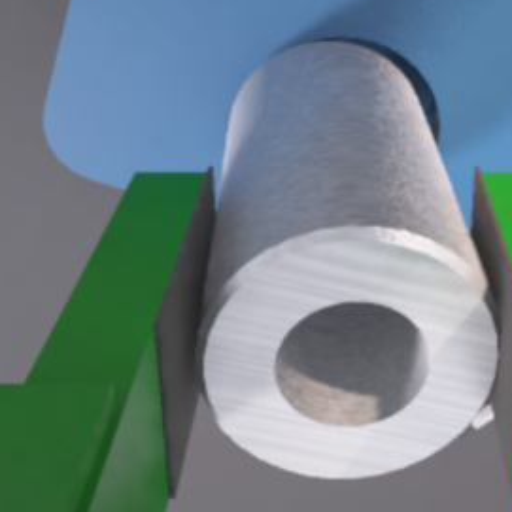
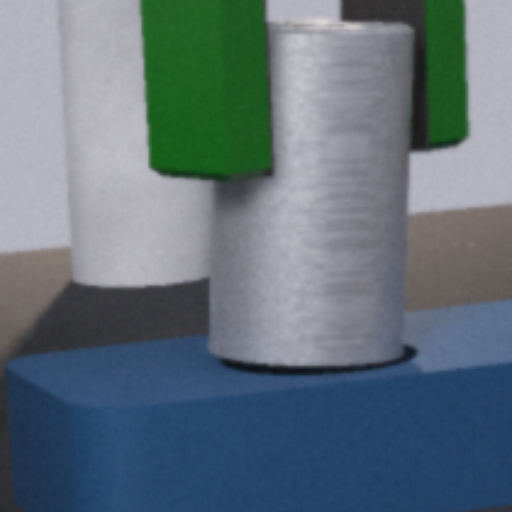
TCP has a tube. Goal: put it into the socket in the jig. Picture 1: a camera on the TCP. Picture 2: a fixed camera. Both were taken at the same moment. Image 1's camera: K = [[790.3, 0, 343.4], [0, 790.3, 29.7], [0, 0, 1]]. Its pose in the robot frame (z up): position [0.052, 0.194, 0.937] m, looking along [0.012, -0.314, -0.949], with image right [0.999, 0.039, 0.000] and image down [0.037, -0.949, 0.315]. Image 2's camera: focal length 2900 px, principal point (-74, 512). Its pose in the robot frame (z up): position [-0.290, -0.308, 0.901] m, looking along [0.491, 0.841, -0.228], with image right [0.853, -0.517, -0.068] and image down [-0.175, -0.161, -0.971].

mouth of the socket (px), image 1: (342, 129)
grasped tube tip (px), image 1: (326, 132)
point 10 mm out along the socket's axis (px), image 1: (342, 153)
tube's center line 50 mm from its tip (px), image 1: (345, 301)
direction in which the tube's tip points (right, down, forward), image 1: [-0.07, -0.33, 0.94]
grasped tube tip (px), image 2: (306, 351)
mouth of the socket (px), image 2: (319, 356)
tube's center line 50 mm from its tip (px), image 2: (312, 88)
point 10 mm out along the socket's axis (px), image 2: (317, 305)
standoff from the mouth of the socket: 1.5 mm
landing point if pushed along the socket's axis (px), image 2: (306, 358)
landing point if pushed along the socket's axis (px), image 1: (326, 128)
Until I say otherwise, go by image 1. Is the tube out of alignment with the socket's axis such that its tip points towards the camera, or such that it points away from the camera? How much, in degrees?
towards, 1°
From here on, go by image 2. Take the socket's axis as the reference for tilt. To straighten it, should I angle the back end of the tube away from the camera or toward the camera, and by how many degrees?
Toward the camera, 2 degrees
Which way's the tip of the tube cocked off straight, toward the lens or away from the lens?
Toward
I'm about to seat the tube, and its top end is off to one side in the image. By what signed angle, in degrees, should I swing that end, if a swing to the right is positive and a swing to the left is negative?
-4°
